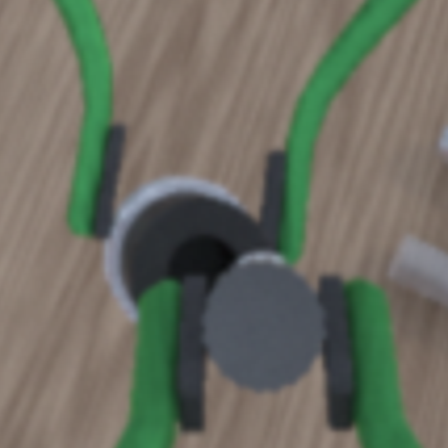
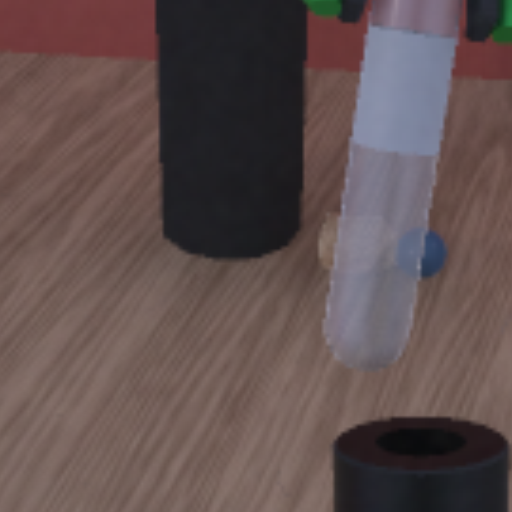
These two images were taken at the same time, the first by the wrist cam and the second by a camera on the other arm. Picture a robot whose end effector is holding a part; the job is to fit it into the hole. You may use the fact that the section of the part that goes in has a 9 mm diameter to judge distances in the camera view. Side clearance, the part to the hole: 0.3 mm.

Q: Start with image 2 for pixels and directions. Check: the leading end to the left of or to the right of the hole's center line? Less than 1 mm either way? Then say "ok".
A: left
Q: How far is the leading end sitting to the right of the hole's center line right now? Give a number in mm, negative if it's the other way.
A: -6.4
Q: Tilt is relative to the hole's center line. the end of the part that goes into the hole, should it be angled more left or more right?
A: right
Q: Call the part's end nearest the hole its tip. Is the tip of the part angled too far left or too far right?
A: Too far left
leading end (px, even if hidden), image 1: (262, 290)
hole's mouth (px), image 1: (204, 274)
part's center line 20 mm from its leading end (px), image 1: (263, 302)
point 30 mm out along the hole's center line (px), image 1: (236, 300)
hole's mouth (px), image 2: (420, 441)
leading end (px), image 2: (361, 368)
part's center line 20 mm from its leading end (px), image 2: (389, 183)
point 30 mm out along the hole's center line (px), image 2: (420, 162)
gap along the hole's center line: 8.0 mm
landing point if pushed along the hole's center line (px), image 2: (361, 441)
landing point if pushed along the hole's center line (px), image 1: (253, 283)
